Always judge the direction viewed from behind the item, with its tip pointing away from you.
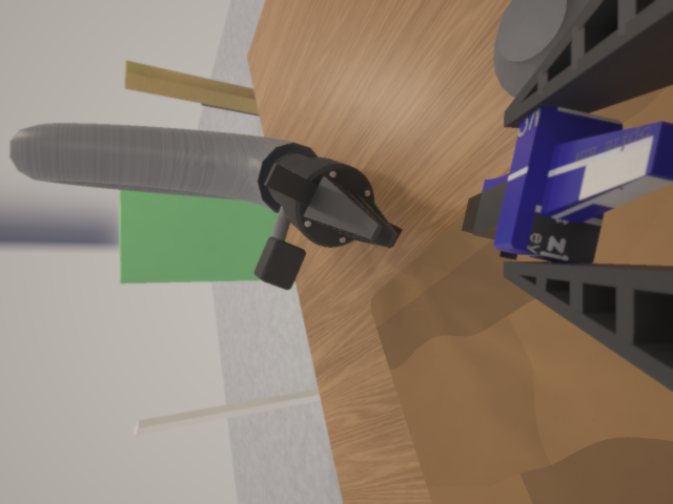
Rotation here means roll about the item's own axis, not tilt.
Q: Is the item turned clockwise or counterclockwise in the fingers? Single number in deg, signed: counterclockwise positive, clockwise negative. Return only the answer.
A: -12
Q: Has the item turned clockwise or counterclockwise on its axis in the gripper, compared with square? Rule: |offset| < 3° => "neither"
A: clockwise
